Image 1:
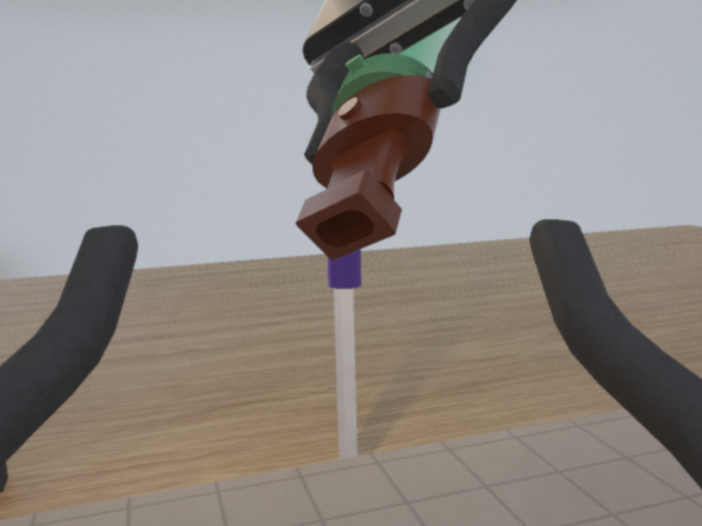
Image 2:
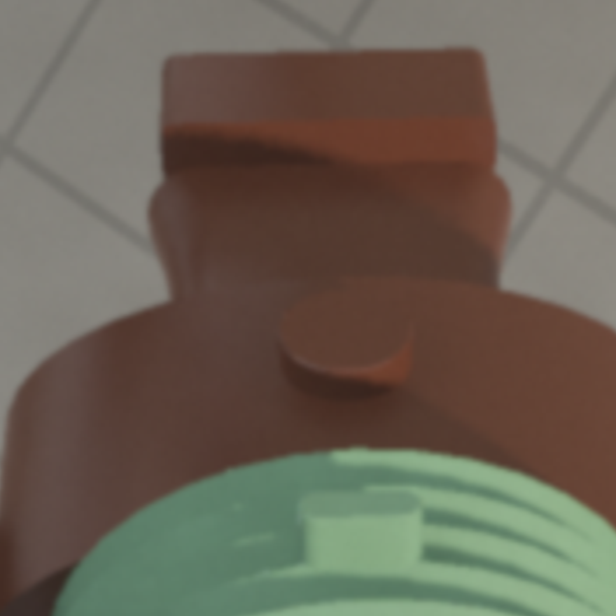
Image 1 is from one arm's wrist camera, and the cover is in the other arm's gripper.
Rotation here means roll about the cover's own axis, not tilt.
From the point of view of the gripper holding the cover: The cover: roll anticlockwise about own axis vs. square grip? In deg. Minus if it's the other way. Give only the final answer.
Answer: 0
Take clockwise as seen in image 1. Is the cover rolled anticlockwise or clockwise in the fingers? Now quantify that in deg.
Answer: 0 degrees
